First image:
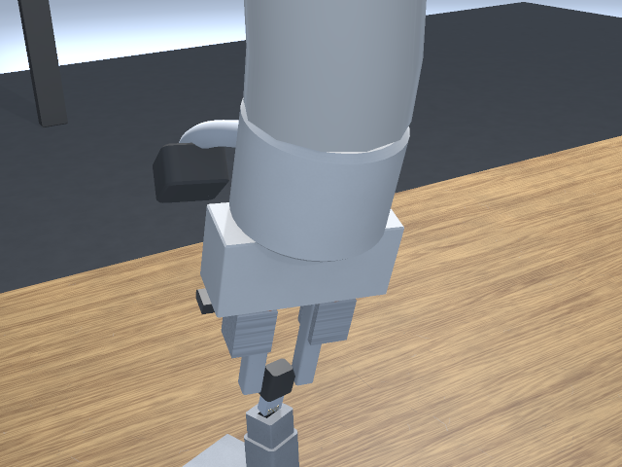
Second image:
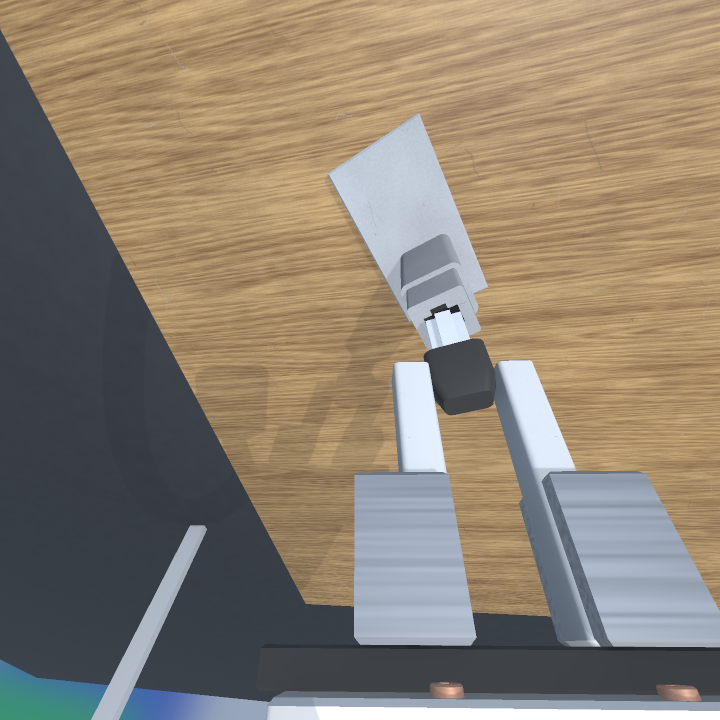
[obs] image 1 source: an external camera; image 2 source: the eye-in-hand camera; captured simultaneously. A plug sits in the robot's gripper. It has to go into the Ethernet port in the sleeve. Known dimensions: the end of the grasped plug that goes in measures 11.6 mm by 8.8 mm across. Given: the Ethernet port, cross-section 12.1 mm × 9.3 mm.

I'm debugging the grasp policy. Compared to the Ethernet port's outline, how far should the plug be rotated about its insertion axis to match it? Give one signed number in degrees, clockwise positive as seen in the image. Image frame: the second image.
-11°
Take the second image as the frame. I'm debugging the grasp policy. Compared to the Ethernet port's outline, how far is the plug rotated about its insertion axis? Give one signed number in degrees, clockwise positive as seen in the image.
11°
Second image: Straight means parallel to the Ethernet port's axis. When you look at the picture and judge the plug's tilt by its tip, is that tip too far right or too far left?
The tip is too far left.
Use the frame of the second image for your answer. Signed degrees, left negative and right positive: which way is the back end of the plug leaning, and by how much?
+3°
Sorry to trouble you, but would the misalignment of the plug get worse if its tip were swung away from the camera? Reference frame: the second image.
No
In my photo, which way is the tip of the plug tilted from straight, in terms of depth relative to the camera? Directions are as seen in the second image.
Toward the camera
